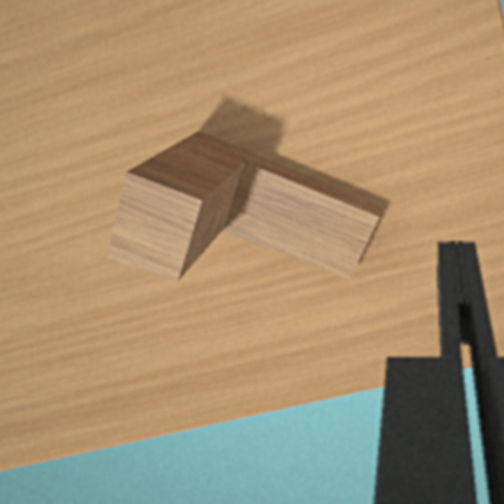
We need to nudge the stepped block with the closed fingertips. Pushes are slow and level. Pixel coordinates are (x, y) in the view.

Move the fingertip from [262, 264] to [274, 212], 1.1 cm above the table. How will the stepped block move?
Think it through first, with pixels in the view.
In the view, it goes mostly up.
The center of mass is at [233, 207]. Projected to the push's height, it's at [242, 197].
The push's line passes right of the center of mass.
Pushing up, right of the center of mass, turns it counterclockwise.
Answer: It slides, and turns counterclockwise by about 30° (seen from above).
